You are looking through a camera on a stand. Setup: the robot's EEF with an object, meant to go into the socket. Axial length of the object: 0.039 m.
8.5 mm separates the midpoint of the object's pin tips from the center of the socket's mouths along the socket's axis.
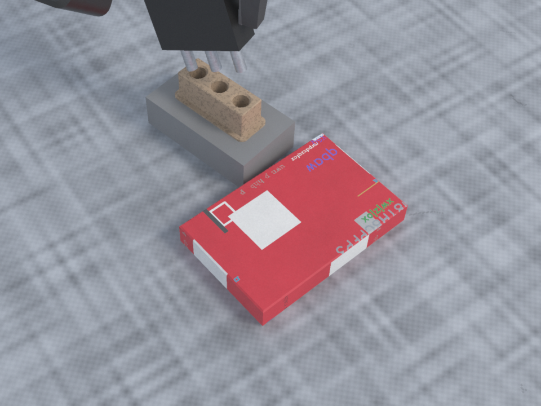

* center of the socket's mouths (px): [219, 85]
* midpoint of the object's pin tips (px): [216, 69]
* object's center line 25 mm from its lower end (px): [198, 13]
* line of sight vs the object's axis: 64 degrees
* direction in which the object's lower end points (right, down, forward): [0.25, 0.78, 0.58]
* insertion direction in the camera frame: [-0.03, 0.60, 0.80]
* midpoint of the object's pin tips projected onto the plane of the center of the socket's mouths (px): [217, 84]
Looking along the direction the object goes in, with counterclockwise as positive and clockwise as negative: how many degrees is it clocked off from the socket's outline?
15°
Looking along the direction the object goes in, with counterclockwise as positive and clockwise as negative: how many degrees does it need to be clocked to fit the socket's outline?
-15°
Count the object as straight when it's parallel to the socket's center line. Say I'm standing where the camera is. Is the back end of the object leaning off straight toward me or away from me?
Away
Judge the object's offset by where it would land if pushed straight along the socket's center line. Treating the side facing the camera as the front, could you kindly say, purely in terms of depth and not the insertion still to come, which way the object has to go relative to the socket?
Toward the front
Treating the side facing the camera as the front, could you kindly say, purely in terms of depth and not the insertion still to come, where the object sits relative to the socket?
Behind it
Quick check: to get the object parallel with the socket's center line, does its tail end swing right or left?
right
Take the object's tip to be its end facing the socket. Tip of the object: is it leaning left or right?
Right.
